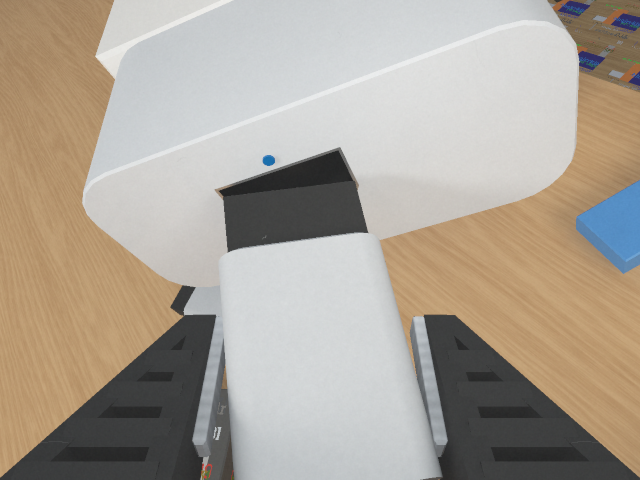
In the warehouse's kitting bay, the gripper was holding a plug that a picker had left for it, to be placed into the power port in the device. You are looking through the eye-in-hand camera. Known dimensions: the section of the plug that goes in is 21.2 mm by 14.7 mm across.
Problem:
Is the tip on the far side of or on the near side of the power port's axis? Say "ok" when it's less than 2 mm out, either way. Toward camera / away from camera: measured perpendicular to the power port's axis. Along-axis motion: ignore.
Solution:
ok
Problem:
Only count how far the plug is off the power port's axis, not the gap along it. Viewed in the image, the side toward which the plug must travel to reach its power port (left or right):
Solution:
Right
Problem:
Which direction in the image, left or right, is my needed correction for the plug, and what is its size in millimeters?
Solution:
Right, 0.8 mm
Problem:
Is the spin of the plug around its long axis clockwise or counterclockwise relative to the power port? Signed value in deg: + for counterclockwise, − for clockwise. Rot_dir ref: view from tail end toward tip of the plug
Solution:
-22
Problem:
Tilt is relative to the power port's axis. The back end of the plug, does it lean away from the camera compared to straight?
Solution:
Yes
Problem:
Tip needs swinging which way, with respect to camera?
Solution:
Away from the camera.
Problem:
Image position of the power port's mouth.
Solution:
[294, 198]
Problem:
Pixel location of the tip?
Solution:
[291, 213]
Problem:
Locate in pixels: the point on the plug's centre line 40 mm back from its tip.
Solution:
[332, 462]
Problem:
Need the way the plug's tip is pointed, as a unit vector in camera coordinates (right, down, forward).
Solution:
[-0.17, -0.84, 0.51]
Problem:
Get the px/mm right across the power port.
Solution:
5.7
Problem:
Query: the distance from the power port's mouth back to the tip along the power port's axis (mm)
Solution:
2.9 mm
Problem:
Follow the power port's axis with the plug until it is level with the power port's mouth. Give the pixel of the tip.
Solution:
[290, 201]
